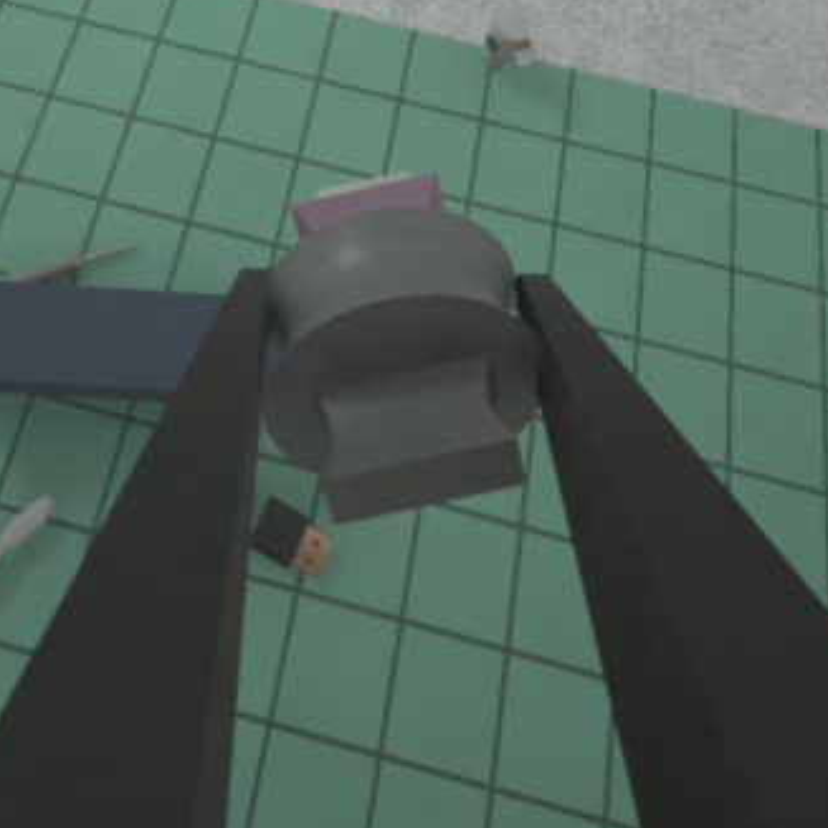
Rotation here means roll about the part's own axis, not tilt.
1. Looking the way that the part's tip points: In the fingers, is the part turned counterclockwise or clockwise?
Counterclockwise

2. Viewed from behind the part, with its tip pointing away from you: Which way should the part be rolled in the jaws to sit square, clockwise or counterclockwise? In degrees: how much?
Clockwise, 12°

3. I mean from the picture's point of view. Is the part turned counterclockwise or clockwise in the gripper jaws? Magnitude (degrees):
Counterclockwise, 12°

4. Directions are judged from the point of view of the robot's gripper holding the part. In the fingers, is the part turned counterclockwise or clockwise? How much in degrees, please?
Counterclockwise, 12°
